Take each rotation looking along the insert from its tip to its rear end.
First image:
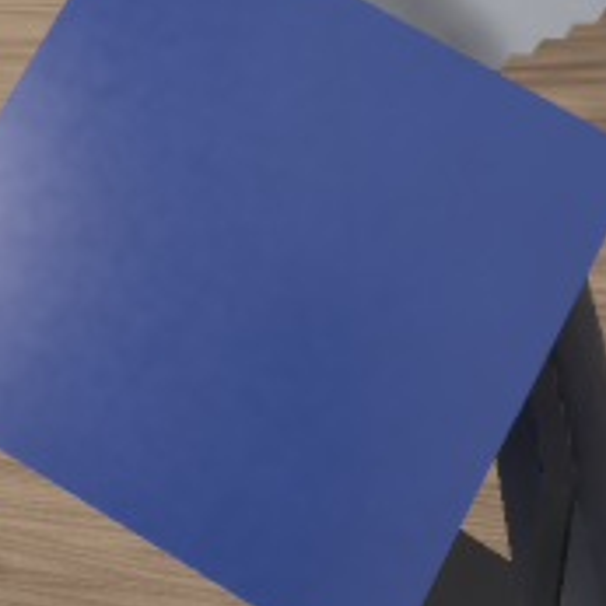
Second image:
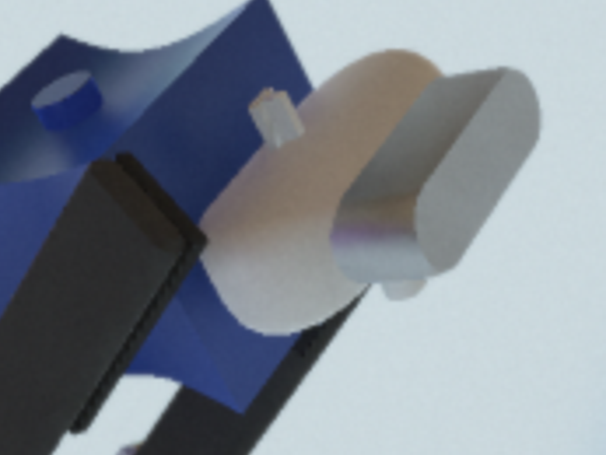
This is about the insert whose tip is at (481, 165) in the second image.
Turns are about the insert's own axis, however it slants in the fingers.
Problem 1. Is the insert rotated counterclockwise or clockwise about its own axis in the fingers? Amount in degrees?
28 deg counterclockwise
